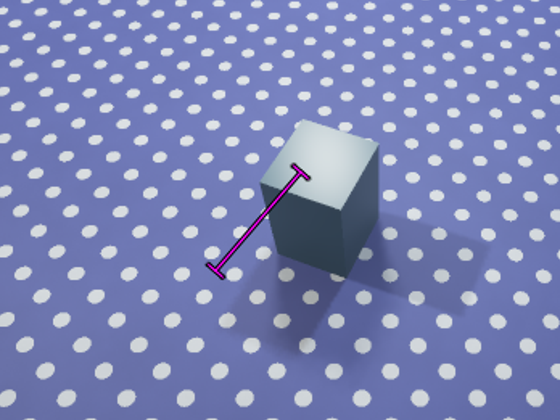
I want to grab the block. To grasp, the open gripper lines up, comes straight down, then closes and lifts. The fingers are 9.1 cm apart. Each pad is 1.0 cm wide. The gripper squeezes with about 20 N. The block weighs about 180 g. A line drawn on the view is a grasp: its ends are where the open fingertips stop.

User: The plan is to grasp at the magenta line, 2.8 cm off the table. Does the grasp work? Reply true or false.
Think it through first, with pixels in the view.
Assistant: Open fingertips: (215, 270) and (300, 172)
Way in: a finger hits the block at (299, 125).
Answer: false
